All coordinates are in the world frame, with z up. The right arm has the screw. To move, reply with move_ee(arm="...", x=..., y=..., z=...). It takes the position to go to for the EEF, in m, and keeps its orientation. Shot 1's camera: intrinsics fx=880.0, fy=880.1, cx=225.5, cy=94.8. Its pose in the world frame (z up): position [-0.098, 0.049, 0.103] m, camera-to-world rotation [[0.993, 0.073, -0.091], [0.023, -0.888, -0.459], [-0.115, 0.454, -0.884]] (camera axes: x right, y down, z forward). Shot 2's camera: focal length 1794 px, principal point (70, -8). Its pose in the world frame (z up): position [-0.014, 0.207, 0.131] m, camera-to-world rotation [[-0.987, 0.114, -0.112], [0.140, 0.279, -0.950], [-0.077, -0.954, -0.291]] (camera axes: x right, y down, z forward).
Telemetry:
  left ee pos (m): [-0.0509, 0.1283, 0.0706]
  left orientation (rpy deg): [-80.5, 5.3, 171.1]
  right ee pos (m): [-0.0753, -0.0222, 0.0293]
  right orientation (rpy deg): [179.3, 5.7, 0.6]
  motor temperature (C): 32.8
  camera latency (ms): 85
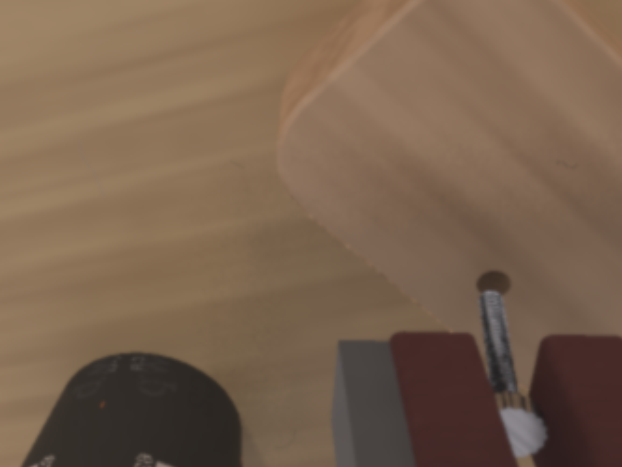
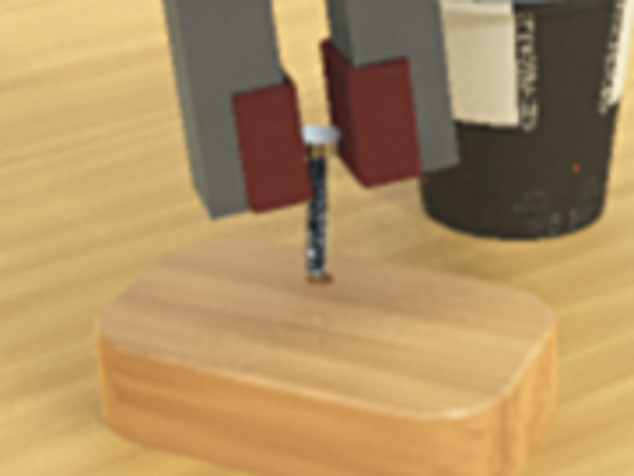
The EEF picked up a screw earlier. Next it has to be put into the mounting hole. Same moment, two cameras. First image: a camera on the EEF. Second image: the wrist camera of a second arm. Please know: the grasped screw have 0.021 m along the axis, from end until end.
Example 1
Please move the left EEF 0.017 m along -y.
move_ee(arm="left", x=-0.0509, y=0.1113, z=0.0706)

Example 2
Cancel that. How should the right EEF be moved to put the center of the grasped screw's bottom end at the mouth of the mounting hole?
move_ee(arm="right", x=-0.0752, y=-0.0200, z=0.0291)
